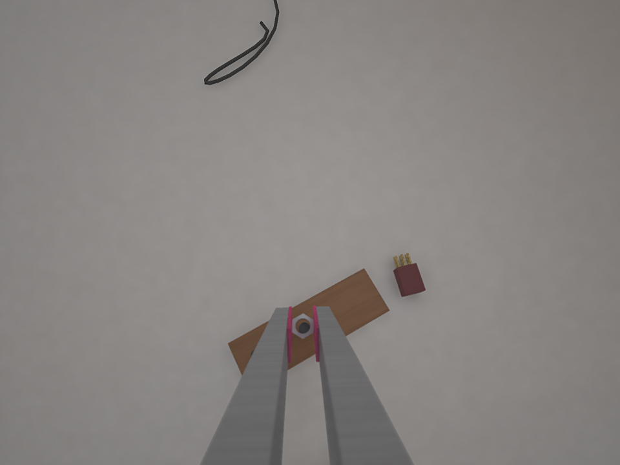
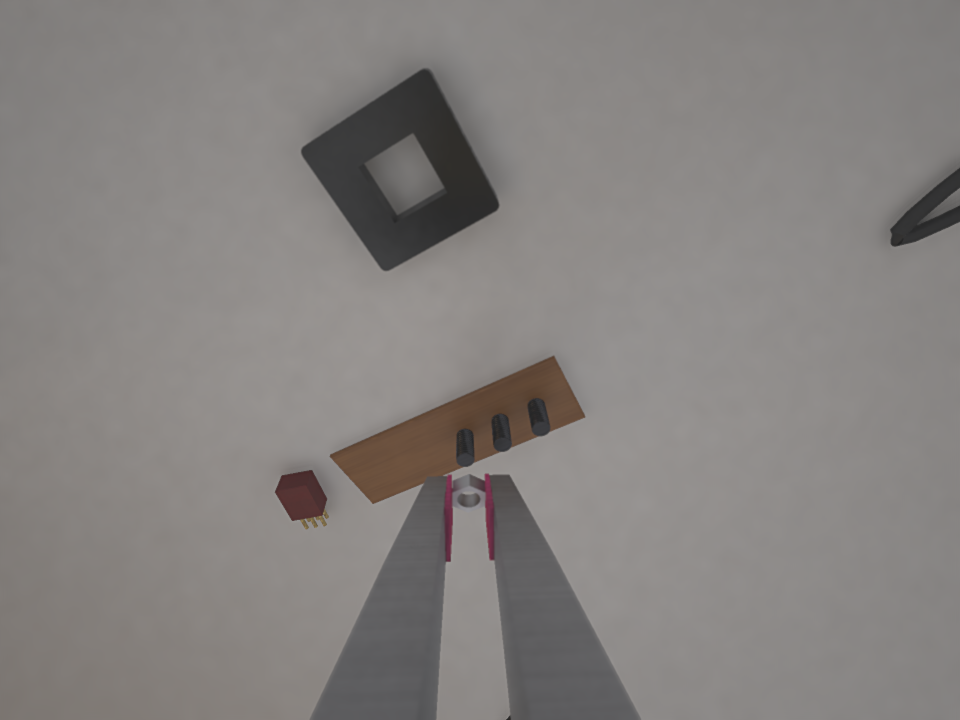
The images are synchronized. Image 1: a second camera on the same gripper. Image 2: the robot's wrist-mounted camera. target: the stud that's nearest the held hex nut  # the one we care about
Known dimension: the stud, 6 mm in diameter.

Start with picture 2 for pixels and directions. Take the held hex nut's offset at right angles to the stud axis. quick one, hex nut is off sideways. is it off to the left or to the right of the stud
to the right

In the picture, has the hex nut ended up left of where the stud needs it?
No
